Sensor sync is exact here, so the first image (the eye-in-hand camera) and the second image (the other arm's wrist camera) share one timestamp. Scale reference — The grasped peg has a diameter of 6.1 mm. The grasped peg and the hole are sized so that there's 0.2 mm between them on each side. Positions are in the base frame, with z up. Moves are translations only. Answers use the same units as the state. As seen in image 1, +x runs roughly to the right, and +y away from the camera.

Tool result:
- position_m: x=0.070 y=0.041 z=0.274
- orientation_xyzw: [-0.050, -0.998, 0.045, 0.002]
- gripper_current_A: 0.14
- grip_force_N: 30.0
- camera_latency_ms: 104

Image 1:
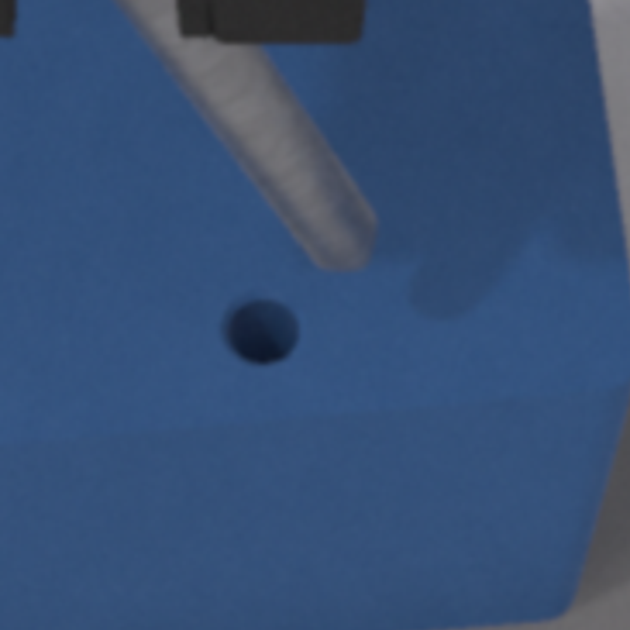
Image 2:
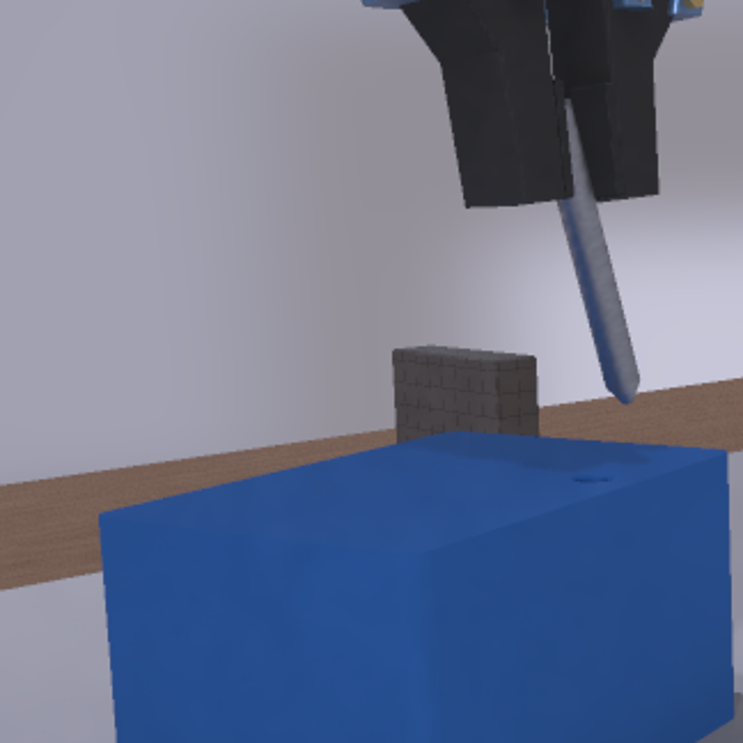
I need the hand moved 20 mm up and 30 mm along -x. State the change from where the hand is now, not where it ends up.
x=-0.030 y=0.000 z=0.020
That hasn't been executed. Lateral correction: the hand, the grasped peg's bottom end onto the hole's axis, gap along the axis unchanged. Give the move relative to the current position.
x=-0.008 y=0.002 z=0.000
